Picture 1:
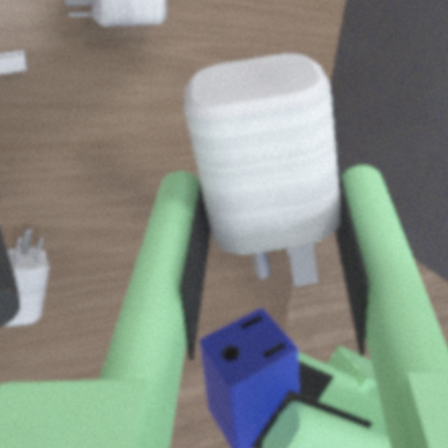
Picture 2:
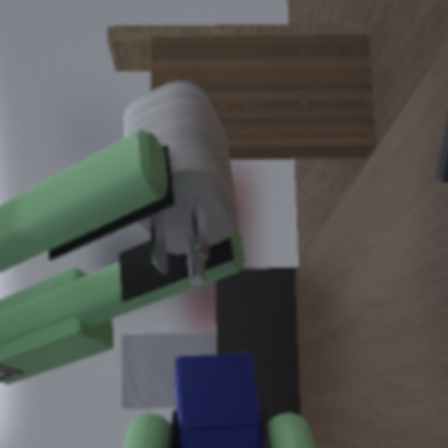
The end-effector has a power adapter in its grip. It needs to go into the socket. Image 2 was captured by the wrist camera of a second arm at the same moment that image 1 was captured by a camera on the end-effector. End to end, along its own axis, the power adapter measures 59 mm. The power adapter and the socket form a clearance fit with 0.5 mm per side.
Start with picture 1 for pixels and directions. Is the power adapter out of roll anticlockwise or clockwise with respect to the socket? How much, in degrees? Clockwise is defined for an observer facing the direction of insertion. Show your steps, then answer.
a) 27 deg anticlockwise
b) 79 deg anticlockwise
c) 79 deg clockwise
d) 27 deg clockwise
Across its tip, its midline runs from (254, 275) to (312, 264)
Matched to the socket, that would run from (258, 284) to (307, 256)
So it's rolled about 27° clockwise
So: d
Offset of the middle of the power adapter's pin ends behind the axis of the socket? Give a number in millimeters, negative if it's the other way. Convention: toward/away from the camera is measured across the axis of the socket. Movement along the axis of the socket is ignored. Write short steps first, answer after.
Picture 1: tip at (283, 269), socket at (247, 343)
Picture 2: tip at (189, 271), socket at (211, 368)
Let g be the gap along the axis, d the offset away from picture 1's camera, and s the offset to the right in picture 1
s ≈ 11.4 mm
In picture 1 it looks 17.5 mm out along the axis: 0.68 g + 0.73 d - 0.04 s = 17.5
In picture 2 it looks -3.7 mm across the axis (right is positive): 0.91 d - 0.42 s = -3.7
Solving: g = 25.1 mm, d = 1.2 mm
So: 1.2
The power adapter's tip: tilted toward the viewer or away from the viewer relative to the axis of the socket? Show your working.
If it were straight, the power adapter would be seen about 49° from end-on
It's seen about 46° from end-on
Its back end leans 49 - 46 = 3° toward the viewer, so its tip points away from the viewer
So: Away
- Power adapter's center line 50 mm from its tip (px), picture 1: (258, 110)
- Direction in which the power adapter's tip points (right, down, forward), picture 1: [0.13, 0.89, 0.43]
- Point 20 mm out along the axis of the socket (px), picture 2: (205, 304)
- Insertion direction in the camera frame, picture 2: [0.08, 0.92, -0.37]
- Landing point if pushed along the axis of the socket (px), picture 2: (195, 355)
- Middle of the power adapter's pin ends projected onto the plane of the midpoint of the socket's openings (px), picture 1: (286, 337)
